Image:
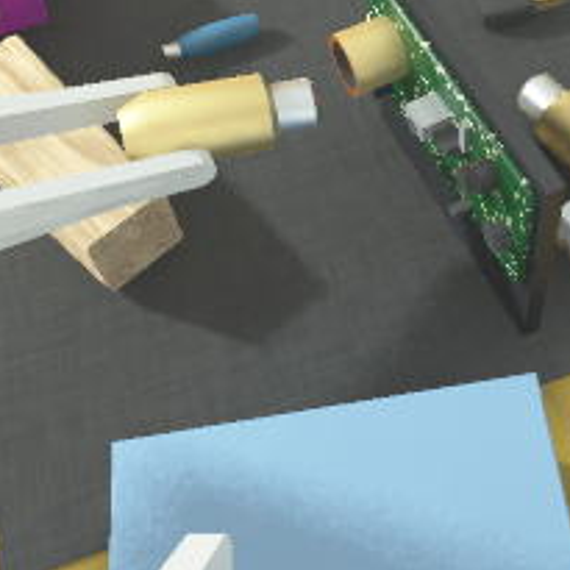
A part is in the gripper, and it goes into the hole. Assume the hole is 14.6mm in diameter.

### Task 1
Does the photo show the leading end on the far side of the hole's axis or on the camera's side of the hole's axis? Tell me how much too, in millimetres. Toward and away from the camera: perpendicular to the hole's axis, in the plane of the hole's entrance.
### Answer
Unclear from this view: somewhere between 6.0 mm to the camera's side and 8.0 mm to the far side. I'd look again from closer, or from another side.
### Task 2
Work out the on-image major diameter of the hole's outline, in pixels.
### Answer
55 px
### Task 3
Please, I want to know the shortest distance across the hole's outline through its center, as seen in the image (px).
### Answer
12 px
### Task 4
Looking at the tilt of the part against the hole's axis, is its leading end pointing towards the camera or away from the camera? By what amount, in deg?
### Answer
towards, 1°
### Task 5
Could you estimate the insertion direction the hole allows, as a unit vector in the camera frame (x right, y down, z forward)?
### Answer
[0.87, -0.39, 0.29]
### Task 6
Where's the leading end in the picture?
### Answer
(317, 102)
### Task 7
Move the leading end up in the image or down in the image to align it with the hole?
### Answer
up
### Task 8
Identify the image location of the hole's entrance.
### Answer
(344, 66)
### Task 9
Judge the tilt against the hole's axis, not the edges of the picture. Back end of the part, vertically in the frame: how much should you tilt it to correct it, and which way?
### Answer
13°, down
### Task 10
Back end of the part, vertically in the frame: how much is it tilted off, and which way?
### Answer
13°, up
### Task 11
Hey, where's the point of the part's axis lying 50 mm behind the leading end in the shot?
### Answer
(123, 136)
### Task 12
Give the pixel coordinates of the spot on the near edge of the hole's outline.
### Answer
(349, 63)
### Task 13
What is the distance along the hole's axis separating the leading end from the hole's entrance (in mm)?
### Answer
10.2 mm
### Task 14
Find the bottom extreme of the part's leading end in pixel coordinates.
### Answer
(321, 120)
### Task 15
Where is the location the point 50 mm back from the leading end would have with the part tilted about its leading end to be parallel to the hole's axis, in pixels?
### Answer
(136, 177)
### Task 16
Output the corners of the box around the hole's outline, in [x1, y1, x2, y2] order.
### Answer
[332, 40, 356, 91]
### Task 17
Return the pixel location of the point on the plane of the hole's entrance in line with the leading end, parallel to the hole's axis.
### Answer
(352, 88)
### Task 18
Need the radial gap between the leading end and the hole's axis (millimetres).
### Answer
6.4 mm
